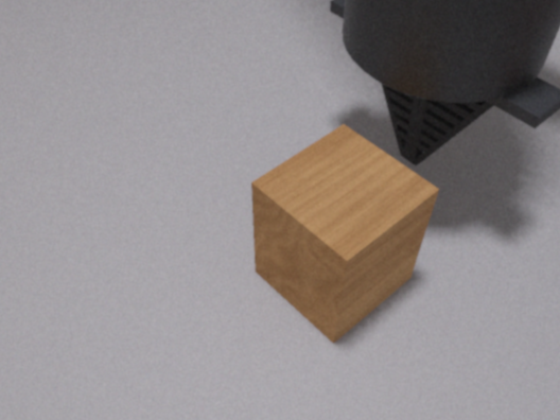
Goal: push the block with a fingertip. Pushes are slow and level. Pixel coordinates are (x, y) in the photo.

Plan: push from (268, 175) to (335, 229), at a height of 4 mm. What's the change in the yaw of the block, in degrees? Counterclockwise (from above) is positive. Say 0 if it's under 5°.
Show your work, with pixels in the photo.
In the photo, it goes mostly right.
The center of mass is at (338, 234). Projected to the push's height, it's at (333, 269).
The push's line passes above the center of mass.
Pushing right, above the center of mass, turns it clockwise.
Answer: -43
